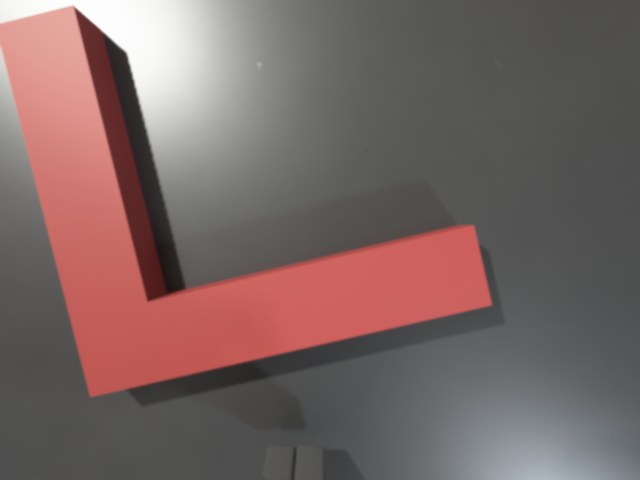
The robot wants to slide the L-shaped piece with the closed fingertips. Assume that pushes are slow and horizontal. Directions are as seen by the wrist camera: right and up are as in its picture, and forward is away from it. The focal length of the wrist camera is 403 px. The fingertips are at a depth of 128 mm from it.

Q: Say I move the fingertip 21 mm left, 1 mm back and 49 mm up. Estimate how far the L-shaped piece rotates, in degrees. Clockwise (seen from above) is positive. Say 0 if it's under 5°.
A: 0

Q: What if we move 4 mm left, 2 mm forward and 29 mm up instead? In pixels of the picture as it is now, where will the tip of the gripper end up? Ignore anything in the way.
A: [285, 361]

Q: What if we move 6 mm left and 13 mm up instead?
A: [278, 414]

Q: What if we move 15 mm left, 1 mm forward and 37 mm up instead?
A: [250, 337]
